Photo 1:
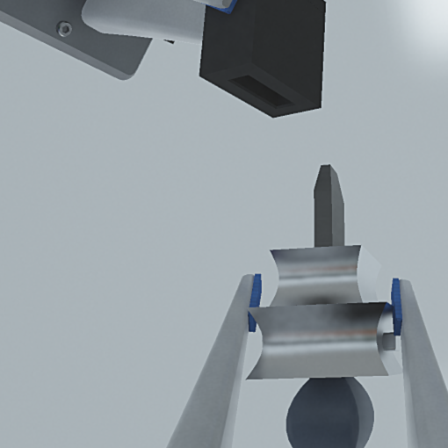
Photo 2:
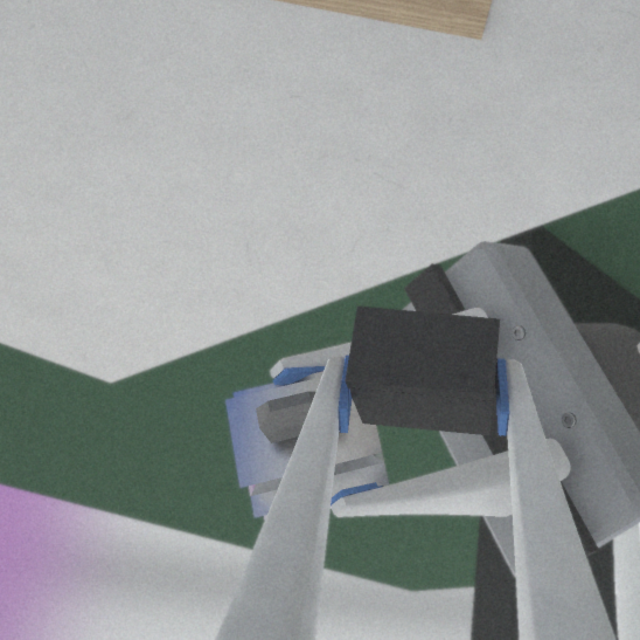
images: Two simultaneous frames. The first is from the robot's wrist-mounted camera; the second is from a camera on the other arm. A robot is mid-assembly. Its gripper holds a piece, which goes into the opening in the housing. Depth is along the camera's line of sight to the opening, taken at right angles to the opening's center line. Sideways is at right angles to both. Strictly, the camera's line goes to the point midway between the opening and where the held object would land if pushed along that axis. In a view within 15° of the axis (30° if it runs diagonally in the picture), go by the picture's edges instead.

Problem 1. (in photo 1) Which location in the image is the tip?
(329, 169)

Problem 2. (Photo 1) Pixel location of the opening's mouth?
(263, 93)

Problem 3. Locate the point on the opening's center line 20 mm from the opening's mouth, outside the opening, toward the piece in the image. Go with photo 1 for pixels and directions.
(257, 174)

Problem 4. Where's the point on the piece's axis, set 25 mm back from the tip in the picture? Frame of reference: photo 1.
(330, 260)

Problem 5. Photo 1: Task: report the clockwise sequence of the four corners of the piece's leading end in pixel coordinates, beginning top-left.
(320, 165), (330, 164), (337, 173), (328, 174)

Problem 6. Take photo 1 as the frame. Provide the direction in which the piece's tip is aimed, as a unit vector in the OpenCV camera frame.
[-0.03, -0.97, 0.23]

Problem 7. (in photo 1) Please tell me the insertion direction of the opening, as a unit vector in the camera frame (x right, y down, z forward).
[0.02, -0.97, 0.25]

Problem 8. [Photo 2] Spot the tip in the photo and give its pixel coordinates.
(289, 401)

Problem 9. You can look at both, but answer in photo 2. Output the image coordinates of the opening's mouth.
(430, 395)

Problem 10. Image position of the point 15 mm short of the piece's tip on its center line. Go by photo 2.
(298, 417)

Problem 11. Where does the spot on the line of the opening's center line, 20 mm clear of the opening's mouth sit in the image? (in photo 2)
(433, 420)

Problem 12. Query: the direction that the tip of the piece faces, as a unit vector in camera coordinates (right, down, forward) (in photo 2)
[0.06, -0.37, -0.93]

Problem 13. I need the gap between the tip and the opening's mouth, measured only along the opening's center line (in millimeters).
9

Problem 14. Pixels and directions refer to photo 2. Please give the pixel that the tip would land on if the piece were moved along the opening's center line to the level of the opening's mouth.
(281, 389)

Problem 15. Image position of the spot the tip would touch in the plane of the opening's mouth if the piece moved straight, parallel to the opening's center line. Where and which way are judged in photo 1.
(330, 137)

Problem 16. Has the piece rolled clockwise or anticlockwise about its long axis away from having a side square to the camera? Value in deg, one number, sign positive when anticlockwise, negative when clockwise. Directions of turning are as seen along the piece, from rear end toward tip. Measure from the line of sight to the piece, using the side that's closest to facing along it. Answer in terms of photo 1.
12.1

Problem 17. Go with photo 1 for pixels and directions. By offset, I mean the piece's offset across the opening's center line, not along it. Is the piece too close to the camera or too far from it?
Too far

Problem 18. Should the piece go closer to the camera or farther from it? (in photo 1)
Closer

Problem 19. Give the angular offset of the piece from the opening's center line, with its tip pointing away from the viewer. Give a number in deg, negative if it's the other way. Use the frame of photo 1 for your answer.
-1.1

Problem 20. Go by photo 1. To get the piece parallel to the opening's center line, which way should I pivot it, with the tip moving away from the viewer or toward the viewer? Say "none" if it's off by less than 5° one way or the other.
none

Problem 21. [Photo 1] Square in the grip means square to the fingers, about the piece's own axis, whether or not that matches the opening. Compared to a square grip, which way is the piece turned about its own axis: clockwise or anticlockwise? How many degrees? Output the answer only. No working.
12.7° anticlockwise

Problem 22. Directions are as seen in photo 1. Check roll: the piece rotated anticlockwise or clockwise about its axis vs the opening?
clockwise

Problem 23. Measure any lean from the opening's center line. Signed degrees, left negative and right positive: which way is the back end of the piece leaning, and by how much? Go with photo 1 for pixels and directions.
+3.1°

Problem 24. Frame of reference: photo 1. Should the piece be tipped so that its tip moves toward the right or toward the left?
Its tip should move toward the right.
